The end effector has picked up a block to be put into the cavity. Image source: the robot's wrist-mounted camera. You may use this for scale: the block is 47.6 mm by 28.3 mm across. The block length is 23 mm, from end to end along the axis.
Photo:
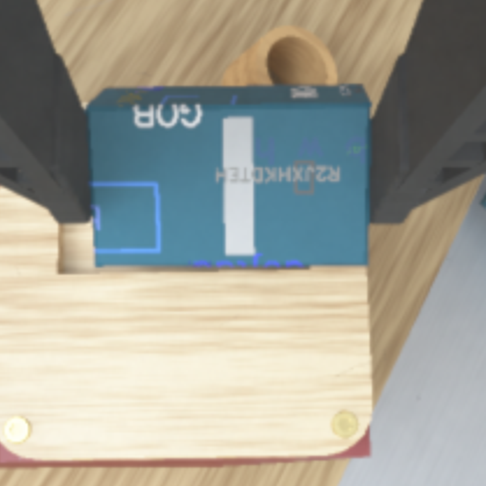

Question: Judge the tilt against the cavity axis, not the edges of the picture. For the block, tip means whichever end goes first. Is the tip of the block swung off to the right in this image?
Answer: Yes.
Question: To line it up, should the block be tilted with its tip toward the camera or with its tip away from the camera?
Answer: Tilt it 30° with its tip toward the camera.
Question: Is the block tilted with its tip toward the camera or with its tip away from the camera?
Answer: It's tilted 30° with its tip away from the camera.
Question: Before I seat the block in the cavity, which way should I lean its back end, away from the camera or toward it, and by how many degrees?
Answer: Away from the camera, by 30 degrees.
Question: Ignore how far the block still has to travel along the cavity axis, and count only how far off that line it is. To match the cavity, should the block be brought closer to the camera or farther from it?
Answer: Closer
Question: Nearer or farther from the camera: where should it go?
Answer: nearer
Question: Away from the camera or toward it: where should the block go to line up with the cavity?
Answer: Toward it
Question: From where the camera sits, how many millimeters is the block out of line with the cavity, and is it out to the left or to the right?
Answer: 11.0 mm, to the right
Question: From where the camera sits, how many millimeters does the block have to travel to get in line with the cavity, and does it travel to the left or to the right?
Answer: 11.0 mm, to the left
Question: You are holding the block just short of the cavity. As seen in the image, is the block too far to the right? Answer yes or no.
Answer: Yes
